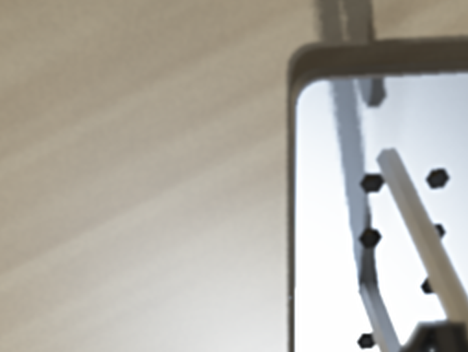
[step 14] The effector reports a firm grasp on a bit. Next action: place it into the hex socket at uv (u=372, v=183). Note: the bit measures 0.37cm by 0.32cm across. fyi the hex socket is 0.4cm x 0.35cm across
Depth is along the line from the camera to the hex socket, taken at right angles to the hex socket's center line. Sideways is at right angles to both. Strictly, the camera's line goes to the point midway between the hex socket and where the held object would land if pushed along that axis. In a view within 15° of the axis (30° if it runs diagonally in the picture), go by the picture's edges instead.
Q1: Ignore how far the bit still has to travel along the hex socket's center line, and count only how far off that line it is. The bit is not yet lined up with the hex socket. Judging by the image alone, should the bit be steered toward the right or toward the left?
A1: Toward the left

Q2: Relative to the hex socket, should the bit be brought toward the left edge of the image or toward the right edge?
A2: It should be brought toward the left edge.

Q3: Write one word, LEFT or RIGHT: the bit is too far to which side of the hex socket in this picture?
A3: RIGHT

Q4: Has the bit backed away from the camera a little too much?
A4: No
